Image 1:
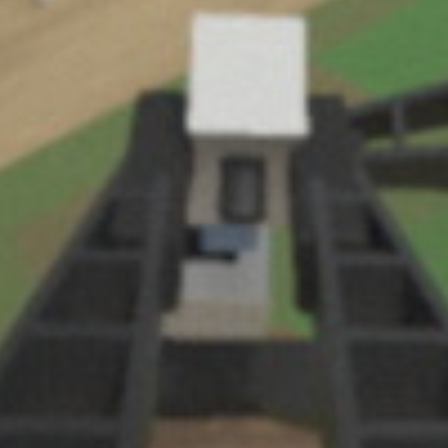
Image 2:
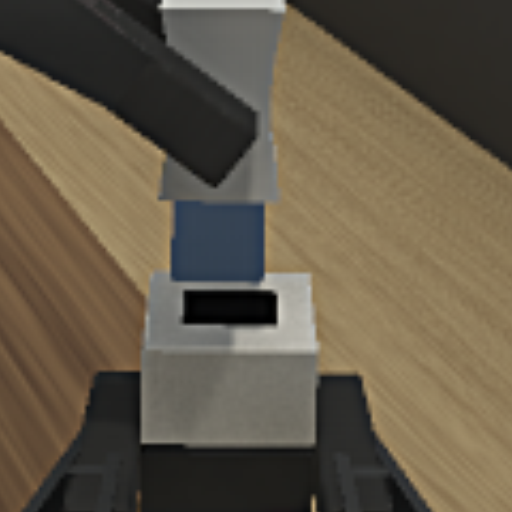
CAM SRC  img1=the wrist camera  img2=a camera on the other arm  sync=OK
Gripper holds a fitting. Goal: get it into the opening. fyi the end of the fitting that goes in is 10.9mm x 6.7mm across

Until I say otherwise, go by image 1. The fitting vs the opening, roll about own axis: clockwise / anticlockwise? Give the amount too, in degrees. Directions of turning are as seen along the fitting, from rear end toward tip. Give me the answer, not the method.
0°
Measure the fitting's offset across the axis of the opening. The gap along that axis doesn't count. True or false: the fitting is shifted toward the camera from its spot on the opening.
True
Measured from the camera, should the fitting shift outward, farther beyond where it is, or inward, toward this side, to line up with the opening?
Outward
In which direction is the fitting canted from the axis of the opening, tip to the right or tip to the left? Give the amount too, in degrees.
2° right
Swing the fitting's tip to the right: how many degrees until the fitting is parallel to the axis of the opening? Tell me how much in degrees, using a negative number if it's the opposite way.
-2
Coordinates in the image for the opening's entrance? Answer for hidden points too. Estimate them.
(212, 216)
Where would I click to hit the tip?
(230, 208)
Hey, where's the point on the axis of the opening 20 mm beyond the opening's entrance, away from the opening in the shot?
(226, 145)
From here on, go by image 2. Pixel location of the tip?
(217, 268)
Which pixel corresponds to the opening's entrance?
(230, 307)
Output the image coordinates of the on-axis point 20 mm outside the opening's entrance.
(233, 156)
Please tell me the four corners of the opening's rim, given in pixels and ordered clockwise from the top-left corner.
(185, 290), (274, 291), (276, 324), (183, 323)
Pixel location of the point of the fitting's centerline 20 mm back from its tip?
(220, 110)
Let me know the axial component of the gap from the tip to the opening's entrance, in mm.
6.4
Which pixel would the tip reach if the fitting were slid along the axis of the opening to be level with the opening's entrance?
(216, 316)
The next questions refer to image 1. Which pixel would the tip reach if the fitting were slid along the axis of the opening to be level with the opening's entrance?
(226, 229)
